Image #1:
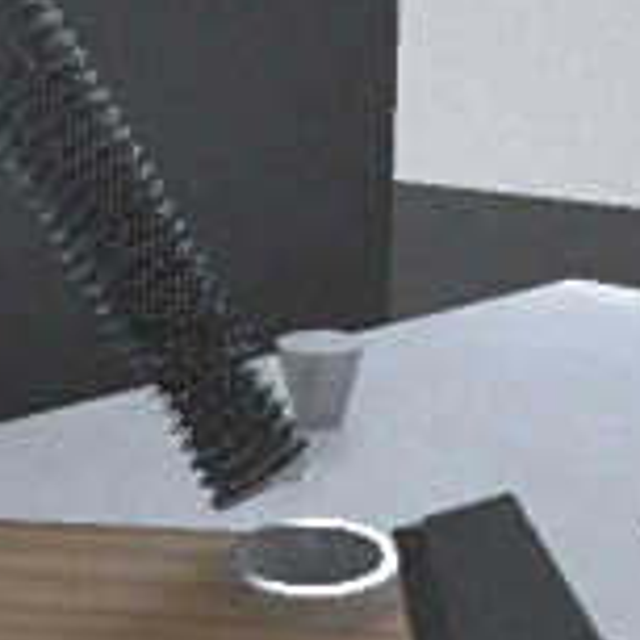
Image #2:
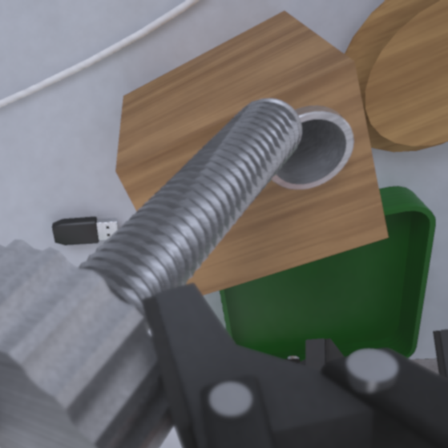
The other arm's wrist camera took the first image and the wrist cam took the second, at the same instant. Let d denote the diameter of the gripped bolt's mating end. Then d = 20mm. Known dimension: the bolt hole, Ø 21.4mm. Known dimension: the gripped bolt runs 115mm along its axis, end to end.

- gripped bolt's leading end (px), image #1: (266, 481)
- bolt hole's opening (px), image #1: (312, 553)
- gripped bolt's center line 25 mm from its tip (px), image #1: (185, 345)
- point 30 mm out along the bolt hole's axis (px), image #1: (313, 356)
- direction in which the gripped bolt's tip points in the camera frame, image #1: [0.51, 0.85, 0.13]
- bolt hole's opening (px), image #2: (308, 153)
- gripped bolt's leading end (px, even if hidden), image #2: (268, 129)
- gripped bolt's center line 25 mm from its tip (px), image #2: (231, 169)
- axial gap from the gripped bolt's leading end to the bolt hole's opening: 0.0050 m
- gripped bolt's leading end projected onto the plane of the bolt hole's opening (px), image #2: (265, 123)
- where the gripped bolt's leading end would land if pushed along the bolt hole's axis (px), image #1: (266, 510)

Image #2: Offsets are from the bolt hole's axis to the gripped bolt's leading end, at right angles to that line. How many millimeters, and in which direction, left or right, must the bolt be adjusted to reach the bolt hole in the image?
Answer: 15.3 mm, right

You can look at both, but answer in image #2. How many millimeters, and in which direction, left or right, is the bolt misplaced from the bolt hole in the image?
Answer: 15.3 mm, left

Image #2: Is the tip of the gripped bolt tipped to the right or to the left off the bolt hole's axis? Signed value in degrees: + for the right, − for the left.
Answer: 31

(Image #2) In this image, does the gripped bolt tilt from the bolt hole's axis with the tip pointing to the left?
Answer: no

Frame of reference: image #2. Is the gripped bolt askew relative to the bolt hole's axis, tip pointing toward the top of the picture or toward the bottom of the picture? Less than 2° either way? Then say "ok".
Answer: up

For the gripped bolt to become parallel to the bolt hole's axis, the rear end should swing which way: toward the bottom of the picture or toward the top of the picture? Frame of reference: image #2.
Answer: up

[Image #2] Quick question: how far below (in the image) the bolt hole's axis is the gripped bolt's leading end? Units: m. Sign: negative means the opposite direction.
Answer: -0.0086

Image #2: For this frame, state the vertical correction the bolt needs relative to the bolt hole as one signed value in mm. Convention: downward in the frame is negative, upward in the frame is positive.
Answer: -8.6 mm

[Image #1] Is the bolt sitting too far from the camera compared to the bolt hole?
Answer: Yes
